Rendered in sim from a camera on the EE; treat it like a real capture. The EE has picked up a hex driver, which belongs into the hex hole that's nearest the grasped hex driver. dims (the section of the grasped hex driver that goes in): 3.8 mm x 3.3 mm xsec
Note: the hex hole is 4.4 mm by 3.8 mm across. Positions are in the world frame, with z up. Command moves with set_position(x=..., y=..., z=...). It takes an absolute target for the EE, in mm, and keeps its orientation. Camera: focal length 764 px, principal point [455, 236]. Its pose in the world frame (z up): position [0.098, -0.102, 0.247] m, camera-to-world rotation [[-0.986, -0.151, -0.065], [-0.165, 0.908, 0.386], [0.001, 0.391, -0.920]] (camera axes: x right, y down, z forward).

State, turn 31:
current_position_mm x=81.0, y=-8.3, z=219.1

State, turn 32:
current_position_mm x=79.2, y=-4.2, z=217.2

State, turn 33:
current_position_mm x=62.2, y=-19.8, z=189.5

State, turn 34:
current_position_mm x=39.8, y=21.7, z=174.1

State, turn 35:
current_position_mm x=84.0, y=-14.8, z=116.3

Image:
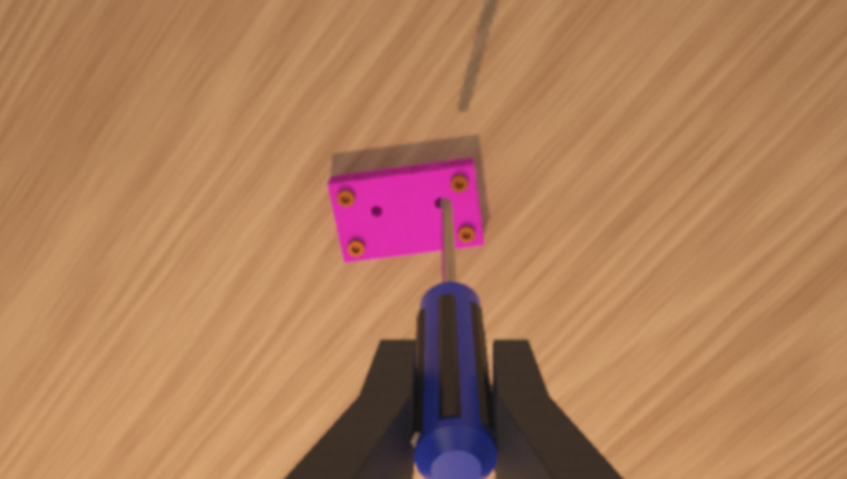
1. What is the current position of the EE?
x=84.0, y=-14.8, z=116.3
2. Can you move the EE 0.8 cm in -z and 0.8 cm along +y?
set_position(x=84.0, y=-6.8, z=108.3)
